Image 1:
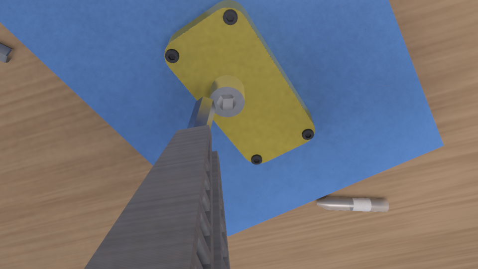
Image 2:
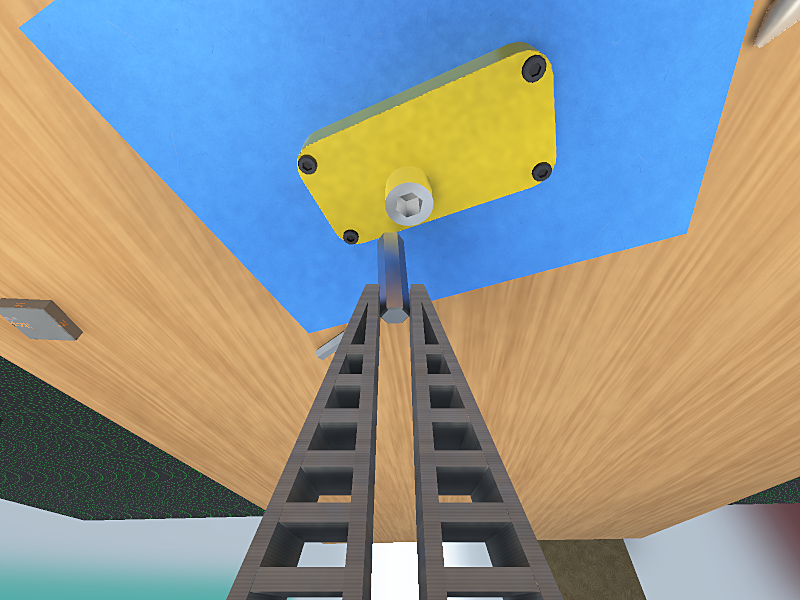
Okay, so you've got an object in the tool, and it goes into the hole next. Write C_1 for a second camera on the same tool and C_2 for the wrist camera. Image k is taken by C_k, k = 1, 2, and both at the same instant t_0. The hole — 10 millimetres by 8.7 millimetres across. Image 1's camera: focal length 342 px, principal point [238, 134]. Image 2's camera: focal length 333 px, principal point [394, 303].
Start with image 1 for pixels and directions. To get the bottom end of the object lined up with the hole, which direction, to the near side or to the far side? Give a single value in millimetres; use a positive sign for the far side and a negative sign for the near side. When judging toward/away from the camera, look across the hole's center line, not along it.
3.8
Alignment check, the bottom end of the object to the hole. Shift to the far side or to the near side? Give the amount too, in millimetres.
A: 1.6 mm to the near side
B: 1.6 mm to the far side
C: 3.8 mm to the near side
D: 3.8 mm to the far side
D
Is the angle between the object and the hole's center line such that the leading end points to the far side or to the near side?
near side
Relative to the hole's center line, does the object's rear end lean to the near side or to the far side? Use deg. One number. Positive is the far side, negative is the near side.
5
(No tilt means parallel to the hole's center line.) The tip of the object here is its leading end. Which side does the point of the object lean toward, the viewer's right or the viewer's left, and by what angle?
The viewer's right, 5°
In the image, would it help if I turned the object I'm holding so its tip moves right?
No
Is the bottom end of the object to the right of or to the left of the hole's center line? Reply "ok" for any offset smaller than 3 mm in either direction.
left
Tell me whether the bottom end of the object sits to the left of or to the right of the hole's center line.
left
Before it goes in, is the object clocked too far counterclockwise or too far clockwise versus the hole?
clockwise
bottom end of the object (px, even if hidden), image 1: [206, 104]
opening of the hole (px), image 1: [226, 102]
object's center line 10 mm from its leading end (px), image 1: [202, 117]
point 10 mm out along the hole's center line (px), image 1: [226, 113]
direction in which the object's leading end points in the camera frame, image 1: [0.09, -0.64, 0.76]
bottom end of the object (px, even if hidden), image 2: [390, 240]
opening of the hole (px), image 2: [409, 205]
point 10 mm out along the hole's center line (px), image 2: [410, 221]
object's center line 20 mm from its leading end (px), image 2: [393, 283]
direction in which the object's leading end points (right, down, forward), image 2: [-0.05, -0.80, 0.60]
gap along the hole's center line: 9.8 mm
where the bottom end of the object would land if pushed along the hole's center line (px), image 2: [390, 224]
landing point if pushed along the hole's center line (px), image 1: [207, 93]
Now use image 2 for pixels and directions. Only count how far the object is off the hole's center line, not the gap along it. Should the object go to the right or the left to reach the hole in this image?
The right
